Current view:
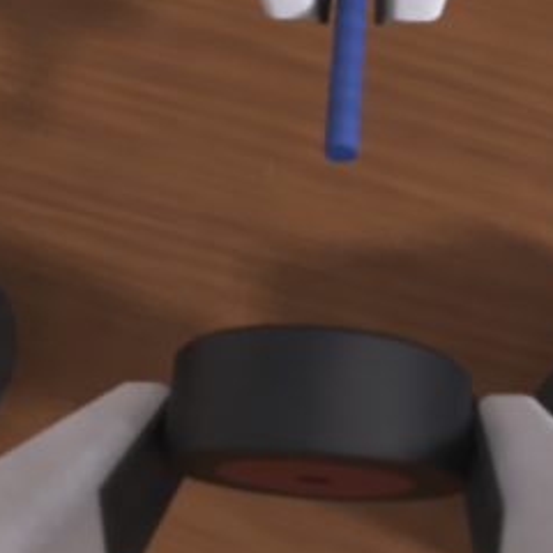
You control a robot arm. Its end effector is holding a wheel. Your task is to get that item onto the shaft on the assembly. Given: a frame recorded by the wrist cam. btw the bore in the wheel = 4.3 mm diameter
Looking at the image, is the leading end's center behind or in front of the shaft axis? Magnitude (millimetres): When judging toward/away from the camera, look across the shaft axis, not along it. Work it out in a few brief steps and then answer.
Leading end at (323, 372), shaft at (340, 154)
Gap along the axis ≈ 24.4 mm
Pushed straight on, it lands at (334, 183)
Its miss has a component of 29.2 px away from the viewer
Scale that way ≈ 4.1 px/mm
Offset = 29.2 / 4.1 = 7.1 mm
Answer: 7.1 mm behind
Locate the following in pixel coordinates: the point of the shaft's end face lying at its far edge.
(339, 162)
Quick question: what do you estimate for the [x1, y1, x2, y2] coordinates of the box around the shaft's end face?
[323, 145, 357, 162]
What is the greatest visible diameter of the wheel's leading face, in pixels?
297
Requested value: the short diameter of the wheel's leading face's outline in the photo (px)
85
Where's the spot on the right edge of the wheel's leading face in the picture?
(470, 382)
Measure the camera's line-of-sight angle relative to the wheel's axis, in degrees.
74
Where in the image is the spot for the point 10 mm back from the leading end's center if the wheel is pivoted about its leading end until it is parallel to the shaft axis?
(318, 458)
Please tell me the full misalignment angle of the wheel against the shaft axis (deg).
1
